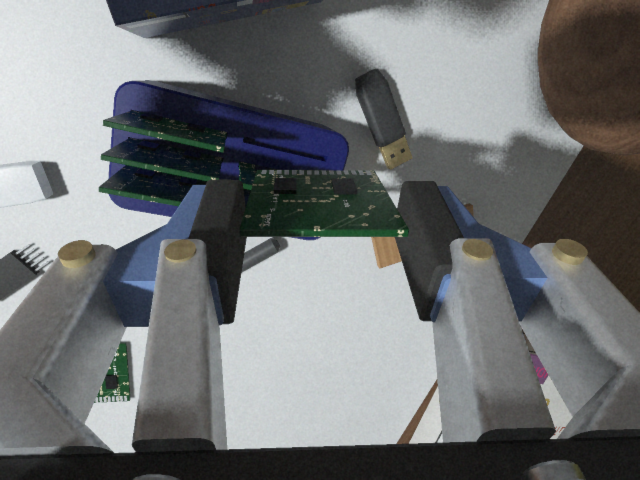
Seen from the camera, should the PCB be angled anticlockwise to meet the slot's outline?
No
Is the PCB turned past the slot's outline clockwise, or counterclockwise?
counterclockwise
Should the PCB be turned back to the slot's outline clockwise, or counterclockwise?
clockwise
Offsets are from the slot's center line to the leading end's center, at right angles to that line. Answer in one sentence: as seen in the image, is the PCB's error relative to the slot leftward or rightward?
Its error is rightward.
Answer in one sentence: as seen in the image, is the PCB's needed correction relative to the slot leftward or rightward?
Its needed correction is leftward.
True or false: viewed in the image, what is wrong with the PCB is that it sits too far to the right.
True
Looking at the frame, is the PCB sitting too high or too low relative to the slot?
Too high
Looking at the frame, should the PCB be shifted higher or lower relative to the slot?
Lower
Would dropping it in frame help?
Yes
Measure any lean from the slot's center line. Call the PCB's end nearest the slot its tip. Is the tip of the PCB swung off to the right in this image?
Yes.
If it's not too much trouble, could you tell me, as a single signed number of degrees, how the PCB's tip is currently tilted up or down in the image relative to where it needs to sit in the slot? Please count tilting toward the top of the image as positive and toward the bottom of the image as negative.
+5°
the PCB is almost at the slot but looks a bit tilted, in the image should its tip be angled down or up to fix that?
its tip should be angled down.
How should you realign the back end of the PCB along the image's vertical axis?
Tilt it up
